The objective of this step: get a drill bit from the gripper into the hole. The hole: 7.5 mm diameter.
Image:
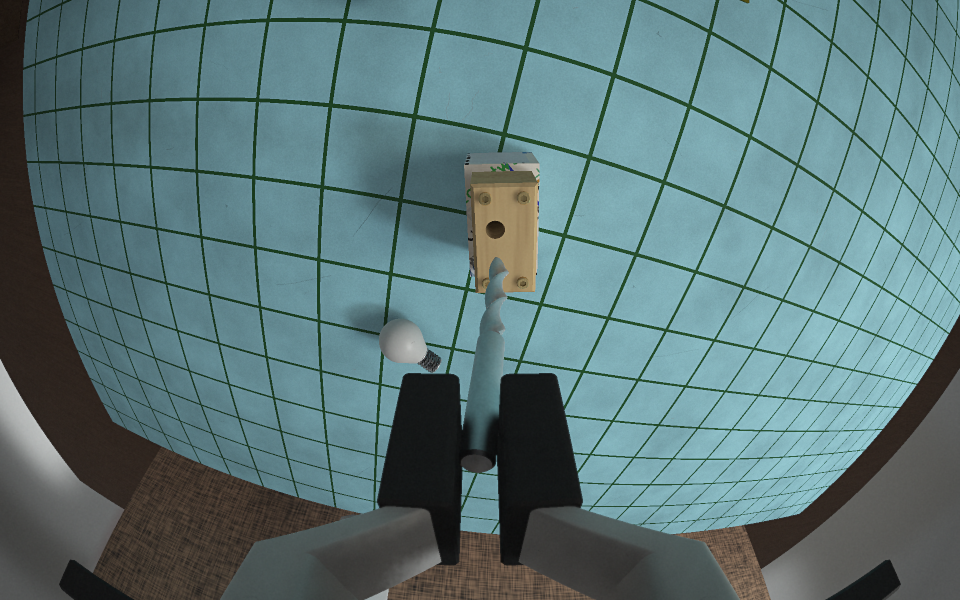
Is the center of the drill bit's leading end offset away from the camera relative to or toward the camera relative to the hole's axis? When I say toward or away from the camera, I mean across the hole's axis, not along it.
Away

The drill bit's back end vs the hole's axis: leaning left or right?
Left

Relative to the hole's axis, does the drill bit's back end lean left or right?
Left

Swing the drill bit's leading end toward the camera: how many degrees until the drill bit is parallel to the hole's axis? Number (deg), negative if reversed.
1.8

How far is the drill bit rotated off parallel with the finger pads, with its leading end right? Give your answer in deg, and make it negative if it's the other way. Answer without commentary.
5.2

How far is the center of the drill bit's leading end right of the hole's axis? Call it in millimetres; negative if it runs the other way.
0.9

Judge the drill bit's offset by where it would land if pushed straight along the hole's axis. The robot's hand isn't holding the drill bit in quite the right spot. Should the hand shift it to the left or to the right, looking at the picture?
It should shift it to the left.
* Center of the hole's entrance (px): (495, 229)
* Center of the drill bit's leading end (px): (499, 265)
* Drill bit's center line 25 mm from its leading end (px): (495, 300)
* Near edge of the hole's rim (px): (494, 220)
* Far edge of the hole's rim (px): (495, 238)
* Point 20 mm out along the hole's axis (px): (496, 250)
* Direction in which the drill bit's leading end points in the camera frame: [0.09, -0.49, 0.87]
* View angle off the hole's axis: 20.6 degrees
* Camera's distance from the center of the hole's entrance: 15.0 cm
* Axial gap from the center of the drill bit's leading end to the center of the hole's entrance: 19.5 mm
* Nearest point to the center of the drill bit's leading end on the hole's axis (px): (496, 249)
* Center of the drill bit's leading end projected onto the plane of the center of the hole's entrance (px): (498, 243)
